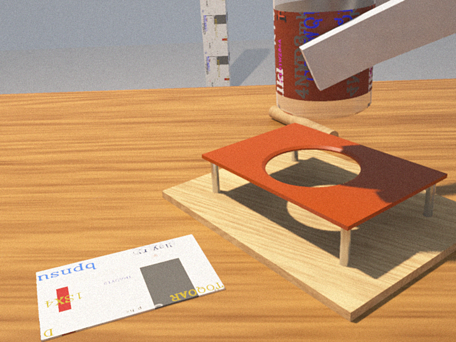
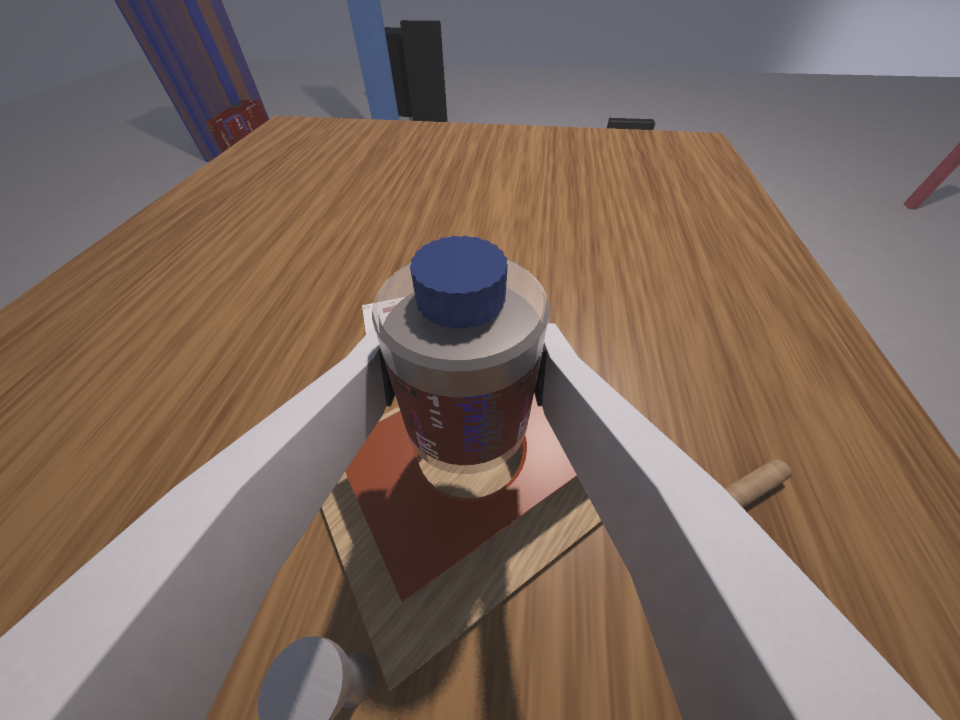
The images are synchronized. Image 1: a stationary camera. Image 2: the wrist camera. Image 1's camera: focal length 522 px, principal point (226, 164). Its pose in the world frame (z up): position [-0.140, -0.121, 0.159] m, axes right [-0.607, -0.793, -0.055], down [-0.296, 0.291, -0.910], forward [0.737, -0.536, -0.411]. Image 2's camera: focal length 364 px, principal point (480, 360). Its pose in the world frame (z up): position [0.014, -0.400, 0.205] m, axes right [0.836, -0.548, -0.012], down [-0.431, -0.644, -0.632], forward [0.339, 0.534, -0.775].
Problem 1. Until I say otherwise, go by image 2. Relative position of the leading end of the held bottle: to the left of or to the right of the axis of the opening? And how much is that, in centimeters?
left, 0.04 cm
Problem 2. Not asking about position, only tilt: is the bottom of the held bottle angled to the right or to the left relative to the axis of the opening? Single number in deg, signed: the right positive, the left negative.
-1
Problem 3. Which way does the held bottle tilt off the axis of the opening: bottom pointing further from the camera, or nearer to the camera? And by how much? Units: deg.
nearer, 1 deg
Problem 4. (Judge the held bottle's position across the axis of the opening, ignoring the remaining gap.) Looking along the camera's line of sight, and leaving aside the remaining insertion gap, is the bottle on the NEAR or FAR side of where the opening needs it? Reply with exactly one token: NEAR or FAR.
NEAR
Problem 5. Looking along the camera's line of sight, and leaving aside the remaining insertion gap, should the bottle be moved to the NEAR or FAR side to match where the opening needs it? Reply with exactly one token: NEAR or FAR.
FAR
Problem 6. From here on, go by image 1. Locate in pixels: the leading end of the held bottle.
(323, 105)
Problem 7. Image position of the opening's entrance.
(312, 164)
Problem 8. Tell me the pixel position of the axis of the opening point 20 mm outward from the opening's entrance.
(312, 132)
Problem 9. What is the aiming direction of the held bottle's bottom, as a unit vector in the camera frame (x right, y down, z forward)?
[0.07, 0.91, 0.40]
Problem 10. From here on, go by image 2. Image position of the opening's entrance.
(469, 443)
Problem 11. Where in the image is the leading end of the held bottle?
(467, 418)
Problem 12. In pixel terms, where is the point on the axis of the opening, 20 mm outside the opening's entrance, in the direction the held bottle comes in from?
(468, 424)
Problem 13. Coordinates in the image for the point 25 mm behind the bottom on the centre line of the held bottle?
(465, 384)
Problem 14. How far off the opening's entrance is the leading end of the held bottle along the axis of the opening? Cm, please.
3.58 cm
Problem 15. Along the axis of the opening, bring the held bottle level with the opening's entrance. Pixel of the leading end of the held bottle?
(469, 453)
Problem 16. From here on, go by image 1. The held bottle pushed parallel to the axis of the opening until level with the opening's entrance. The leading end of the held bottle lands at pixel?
(322, 163)
